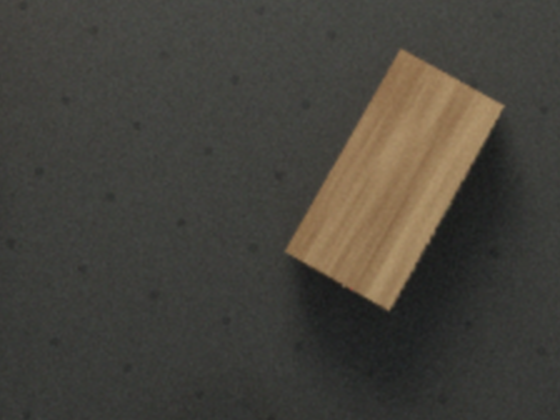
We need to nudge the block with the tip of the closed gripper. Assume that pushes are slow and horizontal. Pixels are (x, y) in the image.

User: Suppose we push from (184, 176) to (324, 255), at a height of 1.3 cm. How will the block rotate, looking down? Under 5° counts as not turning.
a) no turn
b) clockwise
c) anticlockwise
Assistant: c
